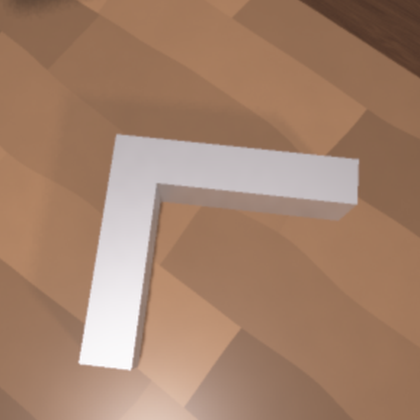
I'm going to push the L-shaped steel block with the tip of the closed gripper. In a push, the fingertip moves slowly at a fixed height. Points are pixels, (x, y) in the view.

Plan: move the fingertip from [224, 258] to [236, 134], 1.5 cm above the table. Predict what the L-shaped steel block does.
It slides, and turns counterclockwise by about 25° (seen from above).
